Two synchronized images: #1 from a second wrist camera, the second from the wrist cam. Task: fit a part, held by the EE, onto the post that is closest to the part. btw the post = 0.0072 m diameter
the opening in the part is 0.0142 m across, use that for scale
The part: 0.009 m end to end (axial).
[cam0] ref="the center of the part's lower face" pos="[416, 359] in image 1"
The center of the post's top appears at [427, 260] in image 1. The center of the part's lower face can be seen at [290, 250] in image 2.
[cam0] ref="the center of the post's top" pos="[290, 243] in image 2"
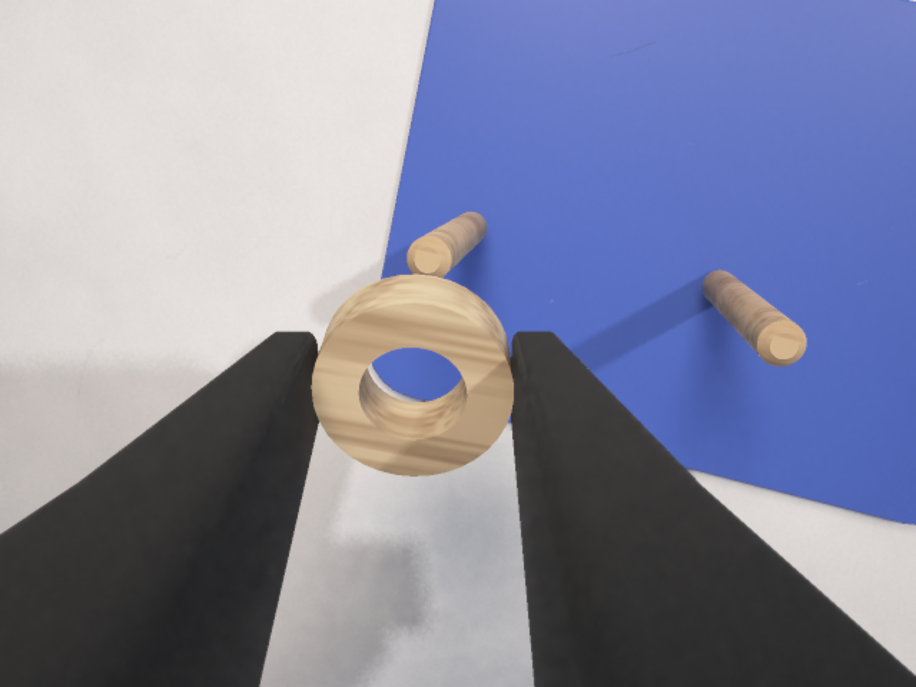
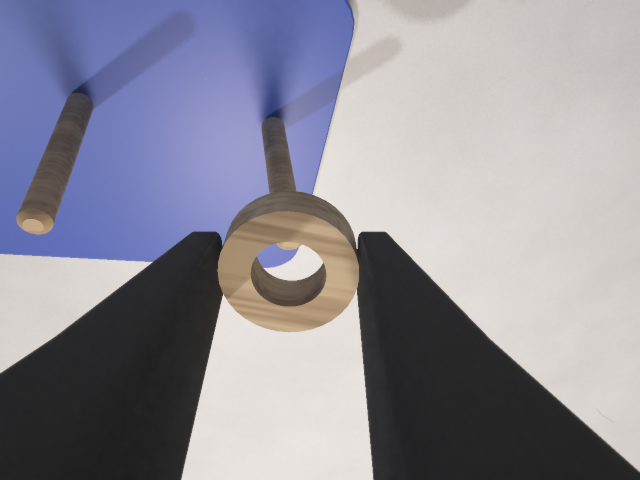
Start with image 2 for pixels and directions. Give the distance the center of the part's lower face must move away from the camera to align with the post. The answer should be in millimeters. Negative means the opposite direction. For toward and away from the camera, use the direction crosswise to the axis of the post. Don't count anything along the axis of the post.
12.1
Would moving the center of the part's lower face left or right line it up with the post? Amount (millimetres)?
right, 0.2 mm
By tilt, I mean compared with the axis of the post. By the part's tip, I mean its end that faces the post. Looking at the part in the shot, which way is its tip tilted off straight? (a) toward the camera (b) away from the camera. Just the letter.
b
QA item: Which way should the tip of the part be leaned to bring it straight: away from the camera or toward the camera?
The tip should be leaned 15° toward the camera.
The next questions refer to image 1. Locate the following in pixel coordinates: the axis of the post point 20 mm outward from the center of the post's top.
[399, 280]
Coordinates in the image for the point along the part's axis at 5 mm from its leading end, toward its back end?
[414, 377]
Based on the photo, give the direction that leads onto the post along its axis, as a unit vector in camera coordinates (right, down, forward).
[0.14, -0.24, 0.96]
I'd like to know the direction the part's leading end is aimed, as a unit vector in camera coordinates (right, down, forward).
[0.00, -0.47, 0.88]
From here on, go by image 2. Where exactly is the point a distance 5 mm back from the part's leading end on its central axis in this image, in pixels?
[289, 263]
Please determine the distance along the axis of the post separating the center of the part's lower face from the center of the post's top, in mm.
15.5 mm
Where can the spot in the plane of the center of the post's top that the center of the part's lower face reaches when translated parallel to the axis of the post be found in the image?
[283, 203]
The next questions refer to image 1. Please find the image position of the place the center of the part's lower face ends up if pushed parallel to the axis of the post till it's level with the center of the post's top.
[435, 335]
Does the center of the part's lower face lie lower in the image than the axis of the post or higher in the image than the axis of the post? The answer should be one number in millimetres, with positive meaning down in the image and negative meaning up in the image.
12.0
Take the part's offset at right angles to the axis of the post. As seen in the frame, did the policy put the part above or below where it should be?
Below
